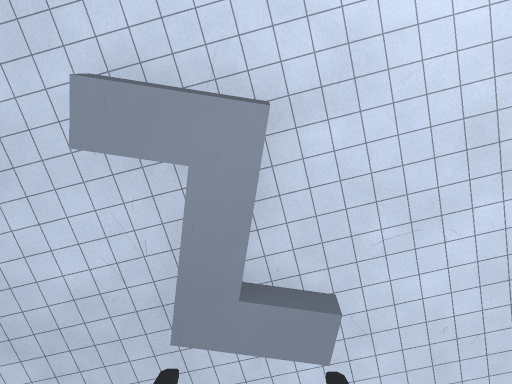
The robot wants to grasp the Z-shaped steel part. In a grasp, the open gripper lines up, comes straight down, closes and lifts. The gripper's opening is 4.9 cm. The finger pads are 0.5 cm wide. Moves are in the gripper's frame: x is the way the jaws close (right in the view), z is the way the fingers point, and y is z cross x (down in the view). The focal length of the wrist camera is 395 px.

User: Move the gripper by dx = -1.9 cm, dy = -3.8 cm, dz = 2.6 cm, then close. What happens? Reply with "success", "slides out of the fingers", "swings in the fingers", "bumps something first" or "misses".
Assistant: misses

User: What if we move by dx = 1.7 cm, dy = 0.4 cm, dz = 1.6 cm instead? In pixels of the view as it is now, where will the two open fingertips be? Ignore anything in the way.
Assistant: [233, 351] and [364, 354]

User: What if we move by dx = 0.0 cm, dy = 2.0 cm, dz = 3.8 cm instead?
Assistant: [197, 346] and [308, 349]
